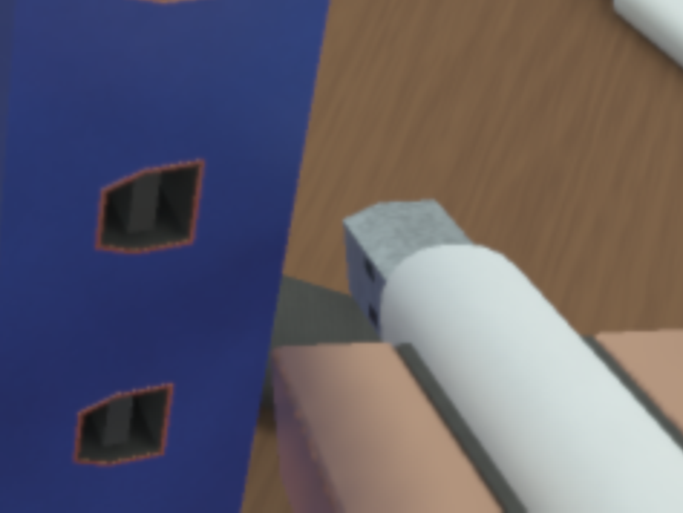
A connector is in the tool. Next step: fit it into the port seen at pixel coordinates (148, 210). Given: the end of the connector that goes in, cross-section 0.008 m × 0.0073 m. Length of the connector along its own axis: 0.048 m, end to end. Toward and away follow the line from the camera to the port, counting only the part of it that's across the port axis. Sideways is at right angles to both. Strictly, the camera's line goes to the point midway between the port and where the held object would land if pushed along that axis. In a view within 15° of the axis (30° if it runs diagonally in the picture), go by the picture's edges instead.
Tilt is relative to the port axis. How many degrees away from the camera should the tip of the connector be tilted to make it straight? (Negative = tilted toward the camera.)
-27°
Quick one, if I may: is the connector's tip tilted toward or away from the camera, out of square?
Away
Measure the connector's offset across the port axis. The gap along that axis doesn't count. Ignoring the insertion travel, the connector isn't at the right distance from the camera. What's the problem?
It's too far from the camera.
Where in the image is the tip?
[391, 251]
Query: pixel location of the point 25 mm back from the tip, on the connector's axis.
[545, 456]
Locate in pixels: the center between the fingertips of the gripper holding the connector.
[498, 406]
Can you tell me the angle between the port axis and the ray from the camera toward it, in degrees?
55 deg
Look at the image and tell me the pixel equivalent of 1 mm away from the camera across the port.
8.5
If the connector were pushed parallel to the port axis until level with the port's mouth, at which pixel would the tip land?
[365, 213]
